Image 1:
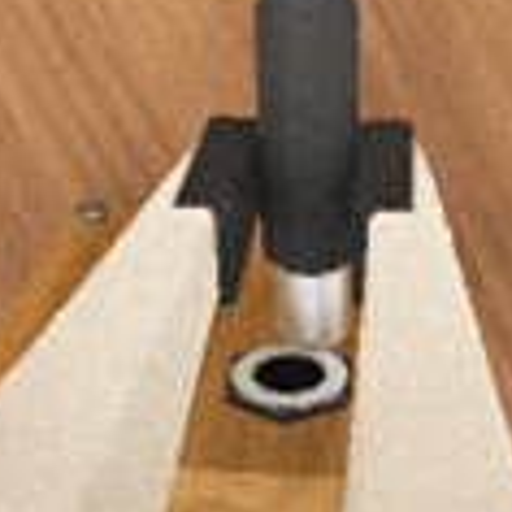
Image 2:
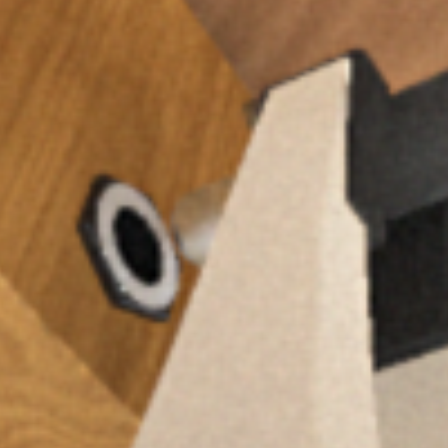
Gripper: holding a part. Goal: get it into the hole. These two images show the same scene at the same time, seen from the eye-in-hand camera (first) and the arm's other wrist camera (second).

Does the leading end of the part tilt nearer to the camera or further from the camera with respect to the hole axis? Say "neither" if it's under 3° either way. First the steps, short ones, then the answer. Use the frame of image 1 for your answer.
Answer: If it were straight, the part would be seen about 58° from end-on
It's seen about 58° from end-on
Its rear end leans 58 - 58 = 0°
Answer: neither

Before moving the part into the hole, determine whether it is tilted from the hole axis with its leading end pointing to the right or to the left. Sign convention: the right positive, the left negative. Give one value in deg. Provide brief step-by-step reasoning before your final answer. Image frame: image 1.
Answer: Leading end at (313, 335)
30 mm back along its center line: (308, 141)
If it were straight, that would be at (308, 141)
The difference has a component of 0.0 px to the left
At about 7.64 px/mm, that's 0.0 / 7.64 = 0.0 mm
Its rear end leans asin(0.0 / 30) = 0° that way
Answer: 0

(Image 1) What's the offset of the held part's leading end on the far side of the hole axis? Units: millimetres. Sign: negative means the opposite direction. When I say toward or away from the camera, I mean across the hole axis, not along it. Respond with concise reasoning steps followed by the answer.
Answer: Image 1: leading end at (313, 335), hole at (289, 374)
Image 2: leading end at (189, 236), hole at (138, 245)
Let g be the gap along the axis, d the offset away from image 1's camera, and s the offset to the right in image 1
s ≈ 3.6 mm
In image 1 it looks 5.3 mm out along the axis: 0.83 g + 0.55 d - 0.01 s = 5.3
In image 2 it looks 1.2 mm across the axis (down is positive): -0.63 d + 0.78 s = 1.2
Solving: g = 4.7 mm, d = 2.6 mm
Answer: 2.6
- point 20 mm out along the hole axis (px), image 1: (284, 250)
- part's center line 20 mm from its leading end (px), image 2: (328, 182)
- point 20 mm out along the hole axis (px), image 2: (277, 192)
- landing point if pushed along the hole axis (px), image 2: (158, 248)
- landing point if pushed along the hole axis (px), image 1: (314, 363)

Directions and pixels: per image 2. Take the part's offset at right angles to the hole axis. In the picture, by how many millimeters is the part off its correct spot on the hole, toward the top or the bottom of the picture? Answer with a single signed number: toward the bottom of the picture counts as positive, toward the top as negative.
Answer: +1.1 mm

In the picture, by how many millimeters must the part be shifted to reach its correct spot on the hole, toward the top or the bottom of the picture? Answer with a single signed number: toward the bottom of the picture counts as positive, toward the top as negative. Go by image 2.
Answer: -1.1 mm
